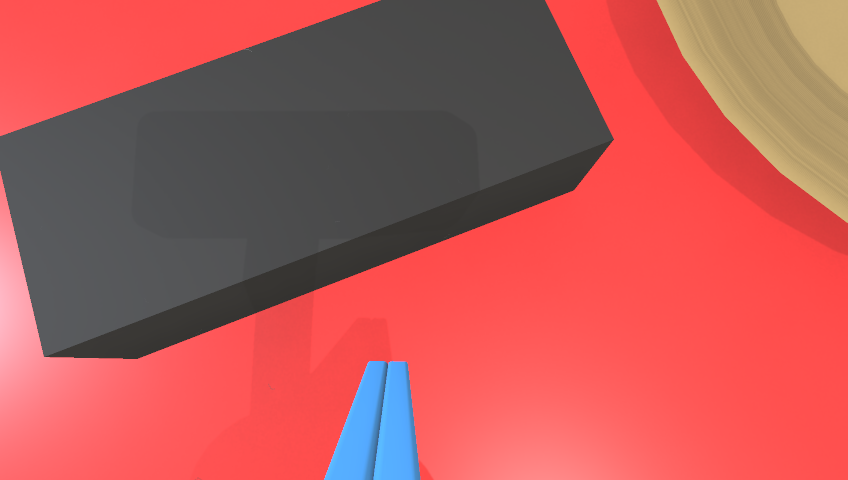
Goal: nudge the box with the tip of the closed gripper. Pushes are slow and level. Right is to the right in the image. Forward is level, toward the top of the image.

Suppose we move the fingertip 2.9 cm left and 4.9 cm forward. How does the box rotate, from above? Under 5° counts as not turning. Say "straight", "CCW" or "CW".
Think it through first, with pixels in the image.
The push goes from (389, 380) to (269, 164).
In the image, it goes mostly up.
The center of mass is at (316, 167). Projected to the push's height, it's at (304, 147).
The push's line passes left of the center of mass.
Pushing up, left of the center of mass, turns it clockwise.
Answer: CW
